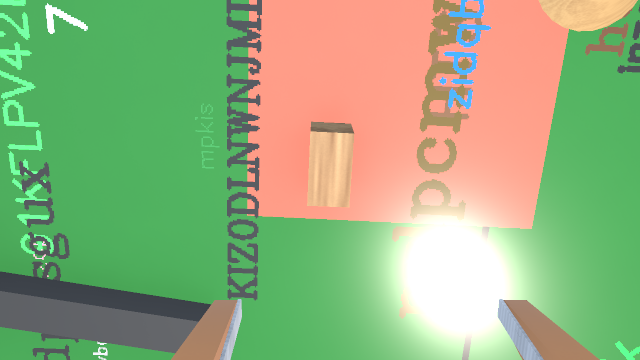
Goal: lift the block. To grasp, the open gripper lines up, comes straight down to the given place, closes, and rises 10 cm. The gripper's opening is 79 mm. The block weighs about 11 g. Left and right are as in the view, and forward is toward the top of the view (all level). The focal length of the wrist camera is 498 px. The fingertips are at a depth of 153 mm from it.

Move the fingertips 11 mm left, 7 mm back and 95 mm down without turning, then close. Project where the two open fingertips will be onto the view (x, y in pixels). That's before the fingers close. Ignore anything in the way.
(248, 216) and (407, 216)

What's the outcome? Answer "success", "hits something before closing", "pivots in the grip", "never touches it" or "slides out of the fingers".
never touches it
